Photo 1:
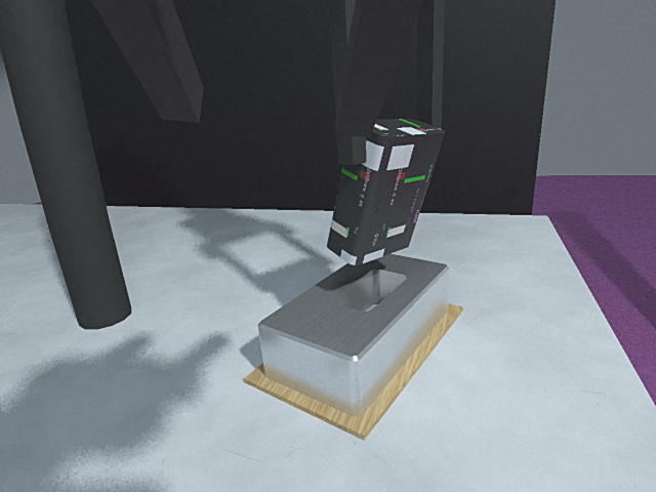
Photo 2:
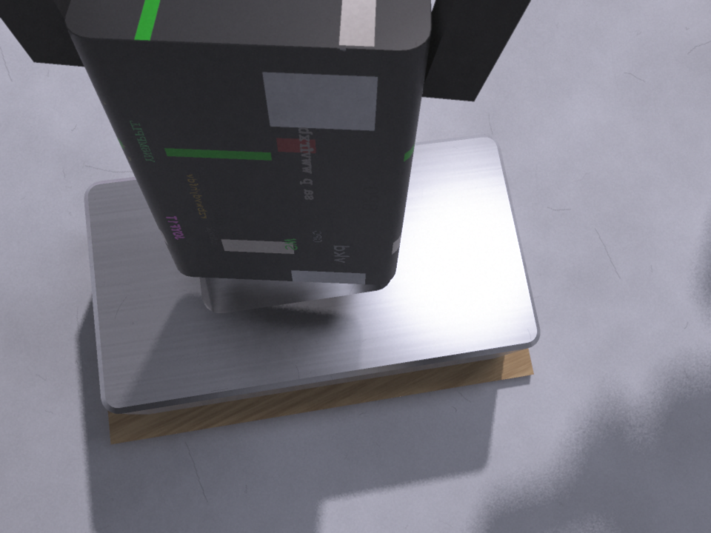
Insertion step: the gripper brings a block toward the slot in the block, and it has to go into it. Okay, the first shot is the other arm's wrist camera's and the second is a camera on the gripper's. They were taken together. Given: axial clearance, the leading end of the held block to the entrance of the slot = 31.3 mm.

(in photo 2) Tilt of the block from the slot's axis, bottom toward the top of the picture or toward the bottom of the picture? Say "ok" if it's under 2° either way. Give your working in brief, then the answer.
Bottom at [288, 235]
50 mm back along its center line: [271, 110]
If it were straight, that would be at [285, 169]
The difference has a component of 62.3 px toward the top of the picture
At about 4.55 px/mm, that's 62.3 / 4.55 = 13.7 mm
Its back end leans asin(13.7 / 50) = 16° that way, so its bottom points toward the bottom of the picture
Final answer: Down

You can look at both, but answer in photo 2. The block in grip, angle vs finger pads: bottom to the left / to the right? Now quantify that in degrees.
Right, 5°

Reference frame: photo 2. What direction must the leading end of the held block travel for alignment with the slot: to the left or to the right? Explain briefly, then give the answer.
Bottom at [288, 235], slot at [294, 256]
Gap along the axis ≈ 31.3 mm
Pushed straight in, it lands at [290, 261]
Its miss has a component of 4.1 px to the left
Scale that way ≈ 3.14 px/mm
Offset = 4.1 / 3.14 = 1.3 mm
Final answer: Right

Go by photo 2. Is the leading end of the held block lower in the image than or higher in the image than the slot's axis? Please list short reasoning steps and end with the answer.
Bottom at [288, 235], slot at [294, 256]
Gap along the axis ≈ 31.3 mm
Pushed straight in, it lands at [290, 261]
Its miss has a component of 4.8 px toward the bottom of the picture
Scale that way ≈ 3.04 px/mm
Offset = 4.8 / 3.04 = 1.6 mm
Final answer: Lower

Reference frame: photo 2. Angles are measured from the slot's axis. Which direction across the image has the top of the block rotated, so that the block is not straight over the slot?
Left

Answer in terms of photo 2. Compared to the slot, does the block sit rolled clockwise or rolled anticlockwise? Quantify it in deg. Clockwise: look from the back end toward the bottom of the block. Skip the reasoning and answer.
Clockwise, 12°

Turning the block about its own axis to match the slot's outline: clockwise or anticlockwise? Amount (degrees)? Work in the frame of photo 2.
Anticlockwise, 12°

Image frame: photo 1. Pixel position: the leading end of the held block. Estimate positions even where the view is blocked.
[369, 245]

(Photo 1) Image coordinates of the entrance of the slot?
[371, 288]

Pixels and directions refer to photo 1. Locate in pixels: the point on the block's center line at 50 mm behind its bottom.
[387, 176]

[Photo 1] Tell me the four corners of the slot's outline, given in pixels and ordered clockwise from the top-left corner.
[328, 302], [374, 268], [409, 275], [367, 313]

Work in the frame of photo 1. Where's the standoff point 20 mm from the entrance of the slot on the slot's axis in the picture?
[370, 262]

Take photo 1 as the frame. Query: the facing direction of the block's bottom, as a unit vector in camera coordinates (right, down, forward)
[-0.17, 0.85, 0.49]

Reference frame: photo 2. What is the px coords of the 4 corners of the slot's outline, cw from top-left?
[193, 224], [379, 199], [395, 288], [204, 316]

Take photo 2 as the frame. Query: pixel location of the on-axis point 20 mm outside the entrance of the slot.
[294, 240]

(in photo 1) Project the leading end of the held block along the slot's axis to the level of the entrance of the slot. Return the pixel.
[370, 287]
